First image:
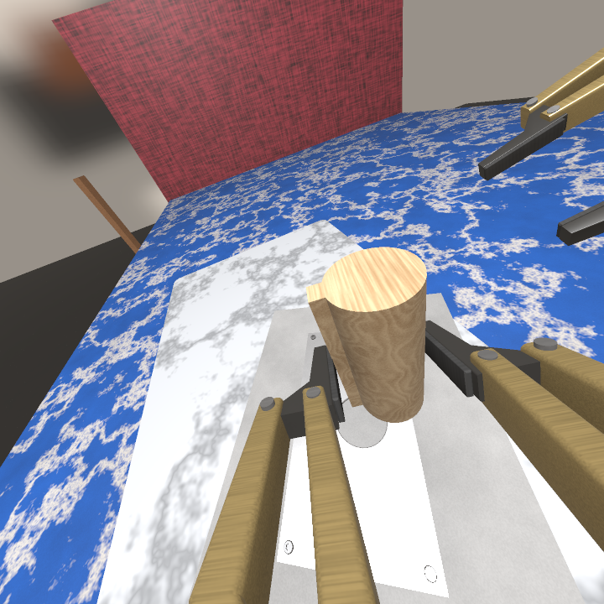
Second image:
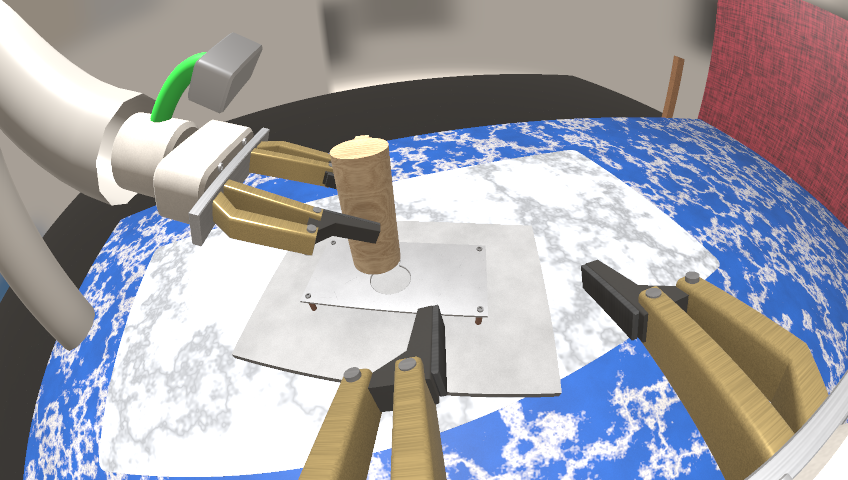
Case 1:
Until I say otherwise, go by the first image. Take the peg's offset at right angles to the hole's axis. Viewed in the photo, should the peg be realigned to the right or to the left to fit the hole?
Left

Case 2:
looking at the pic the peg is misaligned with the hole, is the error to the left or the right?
to the right

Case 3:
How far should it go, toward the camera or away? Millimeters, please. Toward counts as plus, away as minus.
-1.7 mm

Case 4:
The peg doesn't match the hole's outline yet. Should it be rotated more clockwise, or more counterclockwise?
It should be rotated more clockwise.

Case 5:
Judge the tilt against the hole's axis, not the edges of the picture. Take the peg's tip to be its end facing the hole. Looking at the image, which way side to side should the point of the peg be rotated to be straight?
Left

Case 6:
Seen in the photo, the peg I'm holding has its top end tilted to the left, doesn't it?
Yes

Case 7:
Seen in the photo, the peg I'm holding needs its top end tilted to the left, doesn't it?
No
